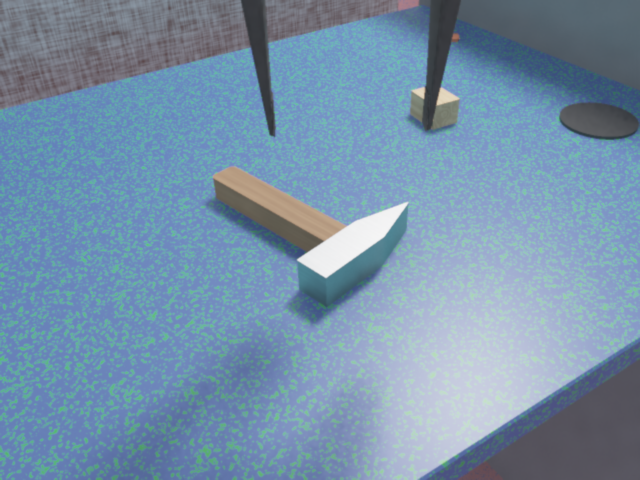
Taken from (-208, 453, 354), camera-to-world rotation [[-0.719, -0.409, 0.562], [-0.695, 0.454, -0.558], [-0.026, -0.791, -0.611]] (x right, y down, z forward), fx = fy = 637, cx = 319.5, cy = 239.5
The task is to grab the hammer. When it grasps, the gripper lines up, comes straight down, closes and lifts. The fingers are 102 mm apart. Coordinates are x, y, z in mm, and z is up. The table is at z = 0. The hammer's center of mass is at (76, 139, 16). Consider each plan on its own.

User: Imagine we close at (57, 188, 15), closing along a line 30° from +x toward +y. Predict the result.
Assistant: It slips out as the fingers close.

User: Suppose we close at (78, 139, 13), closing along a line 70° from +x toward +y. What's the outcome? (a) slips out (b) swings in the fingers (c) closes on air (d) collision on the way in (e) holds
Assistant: d

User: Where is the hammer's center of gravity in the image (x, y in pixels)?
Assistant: (346, 250)
